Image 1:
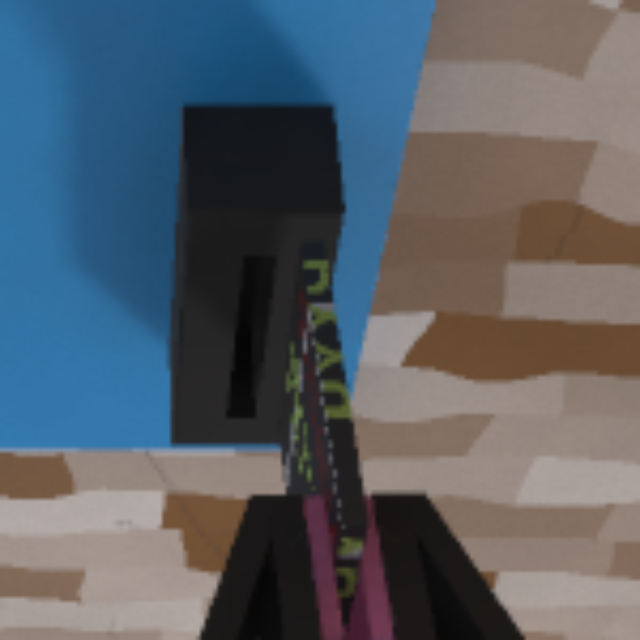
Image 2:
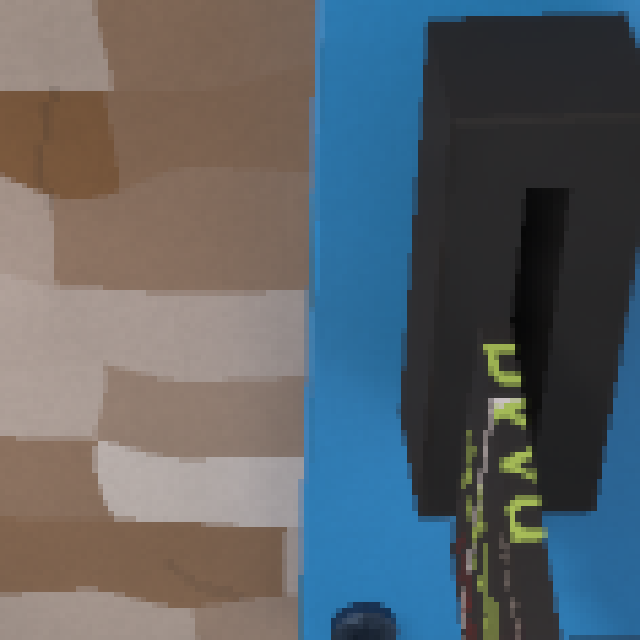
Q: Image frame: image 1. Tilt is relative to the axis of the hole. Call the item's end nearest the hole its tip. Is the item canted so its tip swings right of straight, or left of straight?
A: Left

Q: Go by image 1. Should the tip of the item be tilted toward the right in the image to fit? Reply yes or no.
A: yes

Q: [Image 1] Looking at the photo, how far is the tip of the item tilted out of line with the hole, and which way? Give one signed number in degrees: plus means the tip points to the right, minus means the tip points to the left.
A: -2°

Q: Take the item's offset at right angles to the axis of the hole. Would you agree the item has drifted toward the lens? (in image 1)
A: Yes

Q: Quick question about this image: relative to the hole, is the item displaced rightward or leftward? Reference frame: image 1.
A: It's displaced rightward.

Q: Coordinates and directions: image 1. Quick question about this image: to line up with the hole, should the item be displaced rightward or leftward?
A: It should be displaced leftward.

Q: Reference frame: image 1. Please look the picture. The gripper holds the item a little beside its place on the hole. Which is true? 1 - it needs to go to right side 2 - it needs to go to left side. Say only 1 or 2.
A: 2

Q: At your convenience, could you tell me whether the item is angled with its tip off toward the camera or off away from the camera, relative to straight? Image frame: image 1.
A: Away

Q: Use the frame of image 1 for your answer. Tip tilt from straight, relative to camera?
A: 5° away from the camera.

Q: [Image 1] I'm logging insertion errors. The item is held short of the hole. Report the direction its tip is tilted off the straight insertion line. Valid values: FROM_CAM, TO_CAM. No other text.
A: FROM_CAM
